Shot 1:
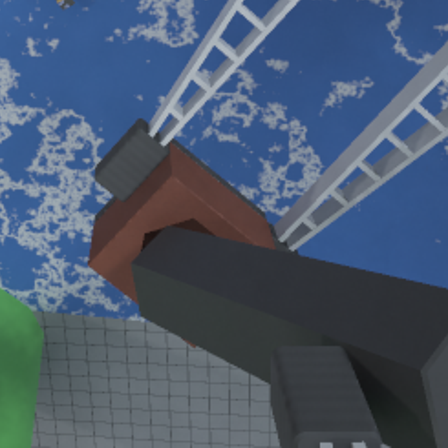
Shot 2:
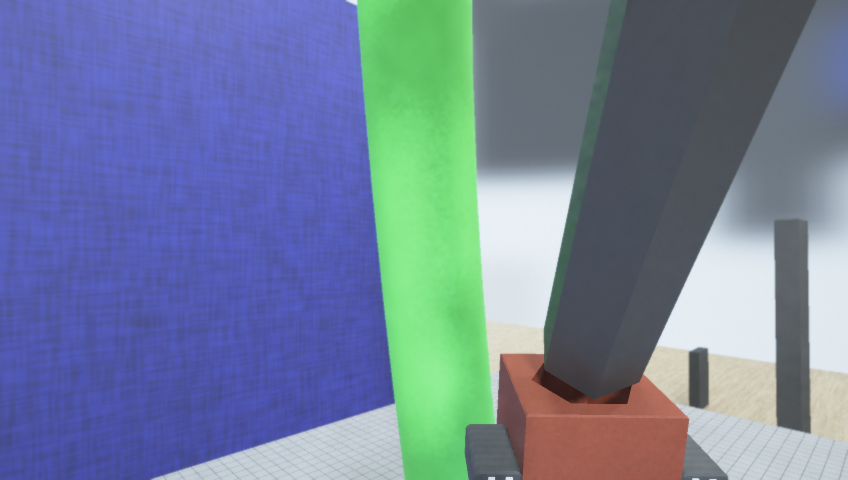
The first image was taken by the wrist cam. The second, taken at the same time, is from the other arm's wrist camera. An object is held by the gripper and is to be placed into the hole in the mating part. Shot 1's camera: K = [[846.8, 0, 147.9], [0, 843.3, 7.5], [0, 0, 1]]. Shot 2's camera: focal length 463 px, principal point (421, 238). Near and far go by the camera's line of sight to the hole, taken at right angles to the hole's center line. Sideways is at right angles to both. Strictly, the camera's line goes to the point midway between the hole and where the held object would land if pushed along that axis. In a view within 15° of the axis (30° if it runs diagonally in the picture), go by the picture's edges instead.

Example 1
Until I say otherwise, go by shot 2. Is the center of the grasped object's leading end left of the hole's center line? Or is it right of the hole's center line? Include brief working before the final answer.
Leading end at (588, 355), hole at (582, 380)
Gap along the axis ≈ 6.4 mm
Pushed straight in, it lands at (586, 378)
Its miss has a component of 3.9 px right
Scale that way ≈ 4.1 px/mm
Offset = 3.9 / 4.1 = 1.0 mm
Answer: right
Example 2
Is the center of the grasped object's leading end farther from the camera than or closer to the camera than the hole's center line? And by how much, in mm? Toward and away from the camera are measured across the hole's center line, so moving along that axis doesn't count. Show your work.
Shot 2: leading end at (588, 355), hole at (582, 380)
Shot 1: leading end at (176, 277), hole at (183, 264)
Let g be the gap along the axis, d the offset away from shot 2's camera, and s the offset to the right in shot 2
s ≈ 1.0 mm
In shot 2 it looks 6.5 mm out along the axis: 0.9 g + 0.43 d = 6.5
In shot 1 it looks -2.0 mm across the axis (right is positive): -0.92 d - 0.39 s = -2.0
Solving: g = 6.4 mm, d = 1.7 mm
Answer: farther, 1.7 mm
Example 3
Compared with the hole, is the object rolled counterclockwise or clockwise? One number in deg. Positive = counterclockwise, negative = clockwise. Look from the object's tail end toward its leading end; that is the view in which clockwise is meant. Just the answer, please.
+18
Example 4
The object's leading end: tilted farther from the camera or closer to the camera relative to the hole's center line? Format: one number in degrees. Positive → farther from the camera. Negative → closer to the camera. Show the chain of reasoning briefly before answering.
If it were straight, the object would be seen about 67° from end-on
It's seen about 39° from end-on
Its tail end leans 67 - 39 = 28° closer to the camera, so its leading end points farther from the camera
Answer: +28
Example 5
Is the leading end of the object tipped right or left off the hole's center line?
left
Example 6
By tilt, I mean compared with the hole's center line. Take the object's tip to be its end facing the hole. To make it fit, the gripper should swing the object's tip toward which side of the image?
Right
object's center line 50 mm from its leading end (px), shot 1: (276, 313)
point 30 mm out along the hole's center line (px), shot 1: (188, 331)
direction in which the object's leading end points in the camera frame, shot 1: [-0.36, 0.15, 0.92]
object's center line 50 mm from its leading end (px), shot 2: (638, 197)
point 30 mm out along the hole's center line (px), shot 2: (591, 268)
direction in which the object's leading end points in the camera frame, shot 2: [0.04, 0.77, 0.64]
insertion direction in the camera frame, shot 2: [-0.02, 0.98, 0.18]
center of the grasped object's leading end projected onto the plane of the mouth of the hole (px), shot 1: (175, 264)
